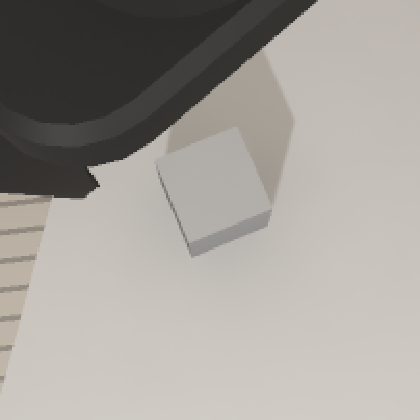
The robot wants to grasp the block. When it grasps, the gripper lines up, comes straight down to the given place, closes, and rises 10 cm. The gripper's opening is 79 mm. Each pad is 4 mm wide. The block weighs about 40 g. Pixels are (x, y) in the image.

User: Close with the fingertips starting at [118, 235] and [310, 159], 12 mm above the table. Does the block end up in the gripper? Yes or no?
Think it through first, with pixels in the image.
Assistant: Way in: clear.
The fingers overlap it by 30 mm from their tips.
Width at the pads: 31 mm
Once gripped, the pads press on it head-on.
Weight: about 40 g
Center of mass: [213, 194], 1 mm horizontally from the middle of where it's gripped
The pads can hold that.
Answer: Yes
